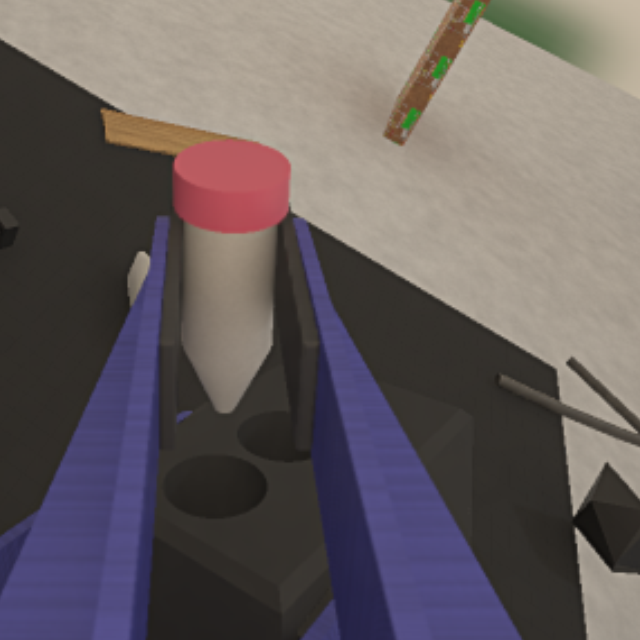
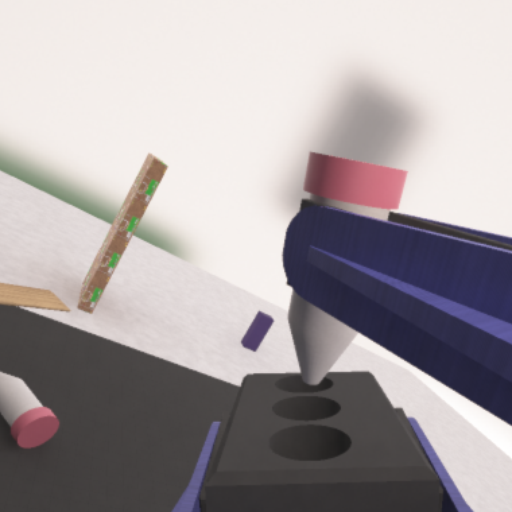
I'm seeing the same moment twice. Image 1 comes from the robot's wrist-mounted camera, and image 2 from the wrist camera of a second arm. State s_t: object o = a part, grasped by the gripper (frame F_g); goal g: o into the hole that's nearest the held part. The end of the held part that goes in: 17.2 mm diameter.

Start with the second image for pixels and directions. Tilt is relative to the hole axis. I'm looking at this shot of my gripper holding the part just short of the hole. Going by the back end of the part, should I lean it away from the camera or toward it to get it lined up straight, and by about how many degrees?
Away from the camera, 11°
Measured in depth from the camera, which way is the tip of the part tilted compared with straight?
Away from the camera
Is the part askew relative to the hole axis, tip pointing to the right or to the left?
Left
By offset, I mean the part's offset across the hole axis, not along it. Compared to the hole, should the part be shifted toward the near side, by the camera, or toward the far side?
Toward the near side, 2.1 mm.
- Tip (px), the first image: (224, 404)
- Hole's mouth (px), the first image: (215, 484)
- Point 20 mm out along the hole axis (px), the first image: (215, 382)
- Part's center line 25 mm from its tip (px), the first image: (228, 295)
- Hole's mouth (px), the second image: (309, 441)
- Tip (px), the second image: (310, 380)
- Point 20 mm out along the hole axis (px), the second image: (308, 362)
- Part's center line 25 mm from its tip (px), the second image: (331, 284)
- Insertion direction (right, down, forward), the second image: [0.01, 0.99, 0.16]
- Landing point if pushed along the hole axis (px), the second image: (311, 437)
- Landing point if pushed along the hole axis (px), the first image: (224, 480)
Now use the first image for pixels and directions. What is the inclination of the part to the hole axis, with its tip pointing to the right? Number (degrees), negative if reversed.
-1
